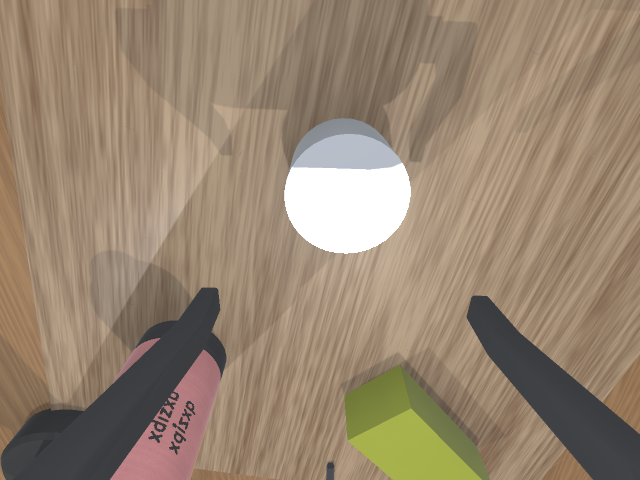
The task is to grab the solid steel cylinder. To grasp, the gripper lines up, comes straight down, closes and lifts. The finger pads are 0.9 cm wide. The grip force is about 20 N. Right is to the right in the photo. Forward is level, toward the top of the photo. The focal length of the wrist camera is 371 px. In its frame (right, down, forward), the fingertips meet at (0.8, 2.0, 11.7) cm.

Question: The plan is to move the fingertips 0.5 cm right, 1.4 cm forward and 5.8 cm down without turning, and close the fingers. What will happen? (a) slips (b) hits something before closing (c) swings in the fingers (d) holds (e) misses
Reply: d

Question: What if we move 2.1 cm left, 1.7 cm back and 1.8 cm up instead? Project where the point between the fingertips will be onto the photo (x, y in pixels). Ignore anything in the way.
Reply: (273, 385)

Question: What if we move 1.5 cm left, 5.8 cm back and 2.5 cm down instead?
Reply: (303, 377)
